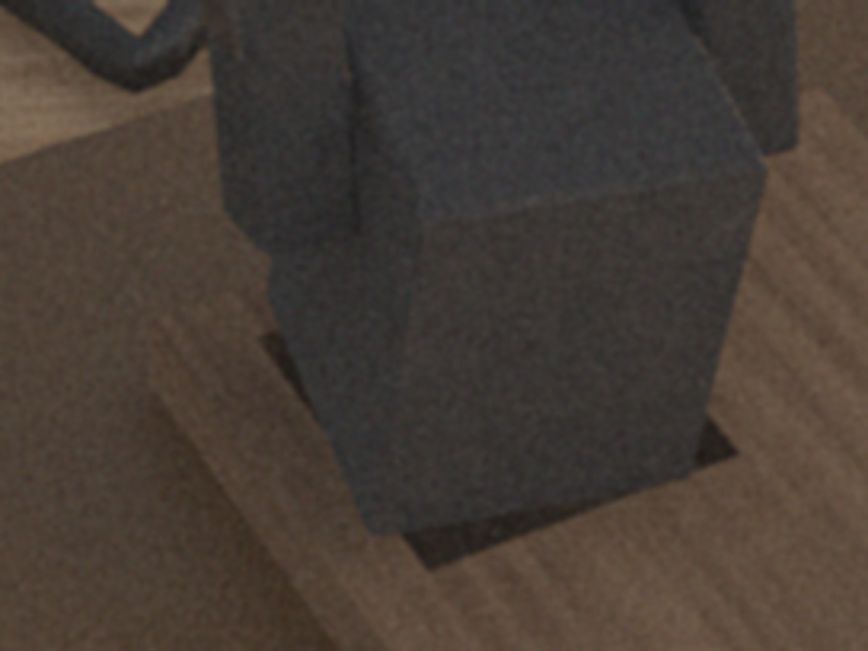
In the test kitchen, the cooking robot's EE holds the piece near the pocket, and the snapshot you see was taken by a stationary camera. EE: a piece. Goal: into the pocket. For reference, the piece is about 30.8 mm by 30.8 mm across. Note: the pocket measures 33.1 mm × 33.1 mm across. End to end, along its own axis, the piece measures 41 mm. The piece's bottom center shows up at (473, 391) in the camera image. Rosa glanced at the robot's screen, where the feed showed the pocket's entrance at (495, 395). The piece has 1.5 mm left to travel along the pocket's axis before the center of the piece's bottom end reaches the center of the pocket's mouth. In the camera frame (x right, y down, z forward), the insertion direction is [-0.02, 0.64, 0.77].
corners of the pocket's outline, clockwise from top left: (254, 337), (559, 231), (741, 454), (427, 572)
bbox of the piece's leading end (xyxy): [274, 254, 676, 536]
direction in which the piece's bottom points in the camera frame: [-0.08, 0.61, 0.79]
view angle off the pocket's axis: 45°
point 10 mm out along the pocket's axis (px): (504, 317)
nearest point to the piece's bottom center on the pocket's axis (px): (497, 383)
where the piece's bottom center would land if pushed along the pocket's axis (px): (472, 402)
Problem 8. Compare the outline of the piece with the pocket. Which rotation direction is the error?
Clockwise
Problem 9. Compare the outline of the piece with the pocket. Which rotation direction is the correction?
Counterclockwise
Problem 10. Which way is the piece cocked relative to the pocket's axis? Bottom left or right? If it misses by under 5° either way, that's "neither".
neither
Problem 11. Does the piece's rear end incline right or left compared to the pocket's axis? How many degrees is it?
right, 4°
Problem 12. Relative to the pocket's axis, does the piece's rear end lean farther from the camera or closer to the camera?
closer
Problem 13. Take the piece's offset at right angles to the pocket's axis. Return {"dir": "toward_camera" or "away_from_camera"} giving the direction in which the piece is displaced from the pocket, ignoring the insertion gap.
{"dir": "toward_camera"}
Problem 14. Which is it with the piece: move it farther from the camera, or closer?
Move it farther from the camera, 1 mm.
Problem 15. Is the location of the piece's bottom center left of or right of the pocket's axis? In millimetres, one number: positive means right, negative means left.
-2
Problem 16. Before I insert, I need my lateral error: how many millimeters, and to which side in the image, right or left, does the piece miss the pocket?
2 mm, left
